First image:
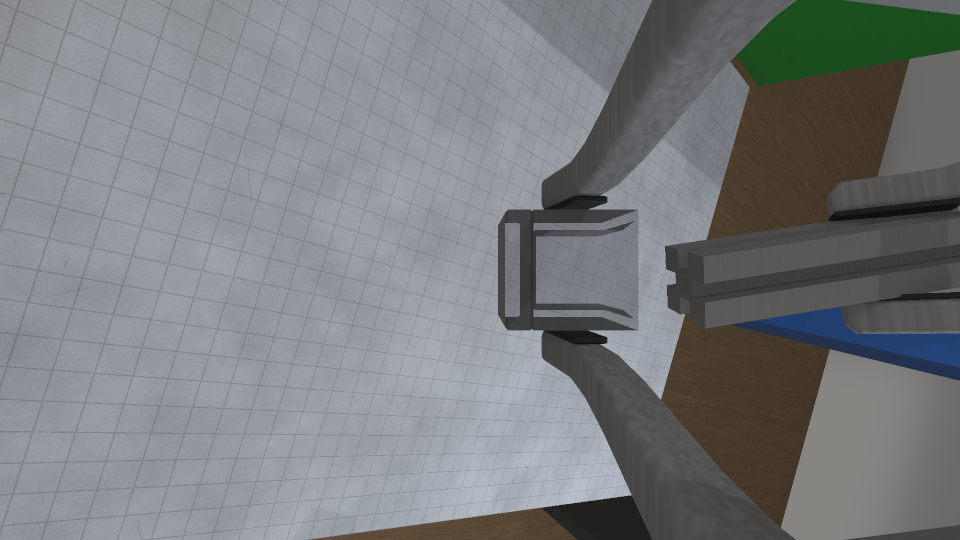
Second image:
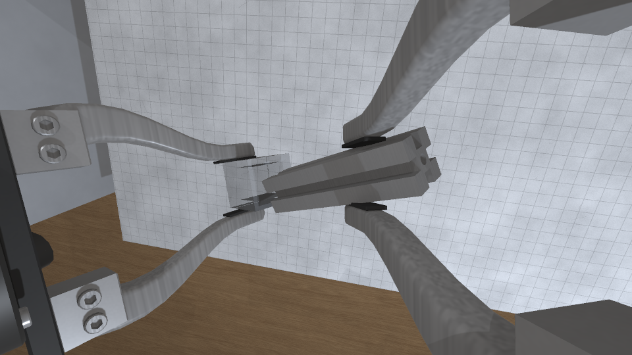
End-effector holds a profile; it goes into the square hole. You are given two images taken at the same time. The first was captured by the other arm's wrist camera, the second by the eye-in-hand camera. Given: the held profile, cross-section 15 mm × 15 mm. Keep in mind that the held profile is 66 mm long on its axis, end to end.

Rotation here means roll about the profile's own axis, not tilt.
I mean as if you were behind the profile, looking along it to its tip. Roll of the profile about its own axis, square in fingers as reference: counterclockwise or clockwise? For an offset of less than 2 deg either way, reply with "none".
counterclockwise
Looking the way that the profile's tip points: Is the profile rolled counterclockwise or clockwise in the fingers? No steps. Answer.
counterclockwise
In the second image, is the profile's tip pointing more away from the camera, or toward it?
away
